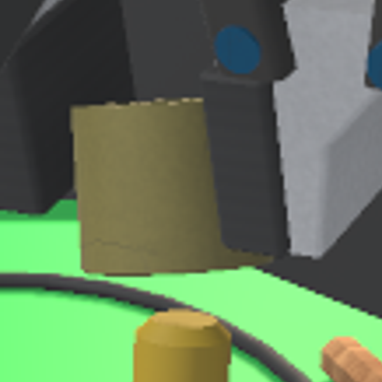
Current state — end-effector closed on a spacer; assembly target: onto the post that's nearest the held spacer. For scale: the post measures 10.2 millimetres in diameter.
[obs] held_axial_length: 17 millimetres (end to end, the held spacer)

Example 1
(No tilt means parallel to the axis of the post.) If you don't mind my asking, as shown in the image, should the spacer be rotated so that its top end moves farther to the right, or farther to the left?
Its top end should move 6° farther to the right.
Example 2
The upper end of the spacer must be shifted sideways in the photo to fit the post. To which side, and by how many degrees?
Right, 6°
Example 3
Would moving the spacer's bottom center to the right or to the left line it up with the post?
right
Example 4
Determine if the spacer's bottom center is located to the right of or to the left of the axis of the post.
left
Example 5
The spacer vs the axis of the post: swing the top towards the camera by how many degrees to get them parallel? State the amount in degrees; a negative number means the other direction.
+9
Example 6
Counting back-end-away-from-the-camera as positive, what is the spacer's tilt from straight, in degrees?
9 degrees
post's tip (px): (184, 318)
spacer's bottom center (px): (178, 266)
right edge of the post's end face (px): (217, 320)
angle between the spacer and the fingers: 27 degrees
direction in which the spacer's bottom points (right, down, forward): [0.07, 0.97, 0.22]
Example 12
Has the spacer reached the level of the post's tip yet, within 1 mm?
no
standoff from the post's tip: 5.9 mm
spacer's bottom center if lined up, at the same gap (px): (187, 263)
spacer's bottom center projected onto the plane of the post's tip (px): (175, 322)
